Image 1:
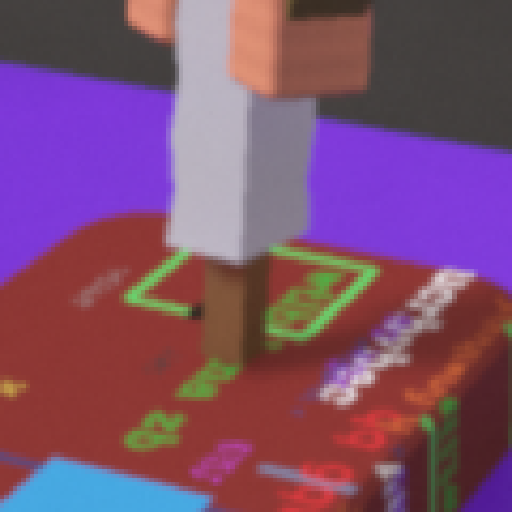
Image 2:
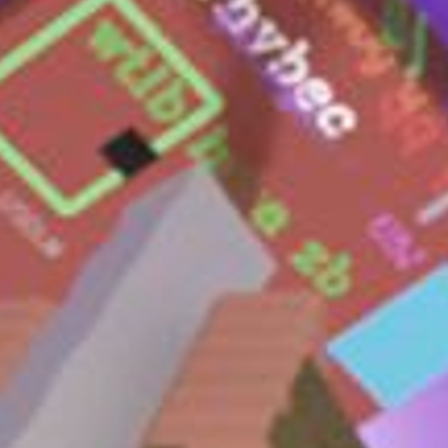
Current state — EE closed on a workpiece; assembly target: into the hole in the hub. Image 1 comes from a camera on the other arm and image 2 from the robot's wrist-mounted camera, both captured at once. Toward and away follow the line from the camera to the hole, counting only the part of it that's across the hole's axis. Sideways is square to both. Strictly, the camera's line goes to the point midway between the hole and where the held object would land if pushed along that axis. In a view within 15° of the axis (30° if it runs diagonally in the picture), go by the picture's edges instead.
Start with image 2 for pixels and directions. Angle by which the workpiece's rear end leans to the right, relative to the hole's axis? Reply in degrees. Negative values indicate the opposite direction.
-6.8
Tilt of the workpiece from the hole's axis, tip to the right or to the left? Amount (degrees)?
6.8° right
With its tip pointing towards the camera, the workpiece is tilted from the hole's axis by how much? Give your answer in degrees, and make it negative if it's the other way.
-4.7
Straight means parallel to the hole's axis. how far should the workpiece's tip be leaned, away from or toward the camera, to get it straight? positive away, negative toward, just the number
-4.7°
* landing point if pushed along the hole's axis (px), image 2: (237, 174)
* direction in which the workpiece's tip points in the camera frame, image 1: [-0.06, 0.98, 0.20]
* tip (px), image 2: (235, 179)
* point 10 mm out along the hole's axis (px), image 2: (96, 223)
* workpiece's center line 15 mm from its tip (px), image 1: (242, 172)
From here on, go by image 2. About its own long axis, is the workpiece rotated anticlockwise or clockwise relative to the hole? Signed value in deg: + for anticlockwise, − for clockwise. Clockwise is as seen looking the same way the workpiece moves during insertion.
-3.5
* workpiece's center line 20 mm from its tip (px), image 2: (160, 308)
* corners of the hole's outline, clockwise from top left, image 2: (95, 150), (131, 124), (163, 156), (127, 182)
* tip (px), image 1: (233, 354)
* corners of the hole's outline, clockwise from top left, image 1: (182, 316), (206, 296), (247, 305), (224, 325)
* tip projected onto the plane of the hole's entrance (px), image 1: (233, 362)
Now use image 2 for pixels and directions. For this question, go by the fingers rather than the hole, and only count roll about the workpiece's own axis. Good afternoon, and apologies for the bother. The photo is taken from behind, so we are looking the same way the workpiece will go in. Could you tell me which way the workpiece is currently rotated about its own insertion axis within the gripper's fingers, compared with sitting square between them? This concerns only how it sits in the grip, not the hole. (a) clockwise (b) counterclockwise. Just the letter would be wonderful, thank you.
b
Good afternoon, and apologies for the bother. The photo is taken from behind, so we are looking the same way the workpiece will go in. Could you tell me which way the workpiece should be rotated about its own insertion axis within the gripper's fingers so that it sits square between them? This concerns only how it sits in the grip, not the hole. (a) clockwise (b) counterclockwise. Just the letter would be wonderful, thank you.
a
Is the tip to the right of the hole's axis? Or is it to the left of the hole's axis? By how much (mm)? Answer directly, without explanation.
9.0 mm right
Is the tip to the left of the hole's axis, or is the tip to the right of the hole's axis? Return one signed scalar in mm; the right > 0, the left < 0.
+9.0
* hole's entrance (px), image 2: (129, 153)
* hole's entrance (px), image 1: (215, 311)
